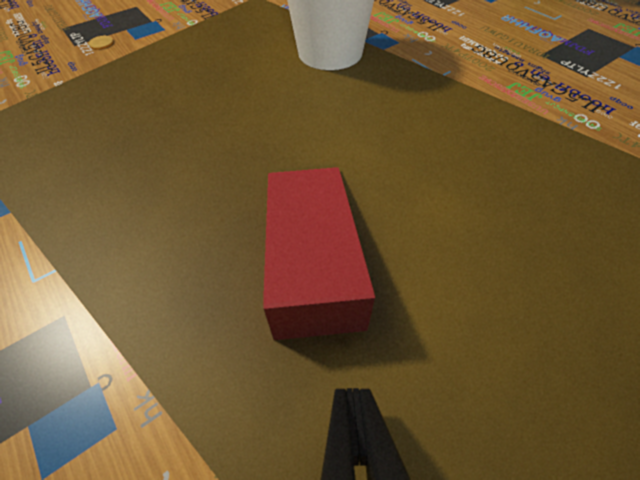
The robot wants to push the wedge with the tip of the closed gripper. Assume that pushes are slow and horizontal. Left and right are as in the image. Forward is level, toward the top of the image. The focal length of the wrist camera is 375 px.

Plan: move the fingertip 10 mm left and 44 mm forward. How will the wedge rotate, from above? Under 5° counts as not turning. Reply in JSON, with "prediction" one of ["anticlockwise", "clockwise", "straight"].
{"prediction": "straight"}

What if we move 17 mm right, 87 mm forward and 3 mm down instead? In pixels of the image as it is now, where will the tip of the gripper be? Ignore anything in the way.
(374, 225)

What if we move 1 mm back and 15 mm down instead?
(351, 404)
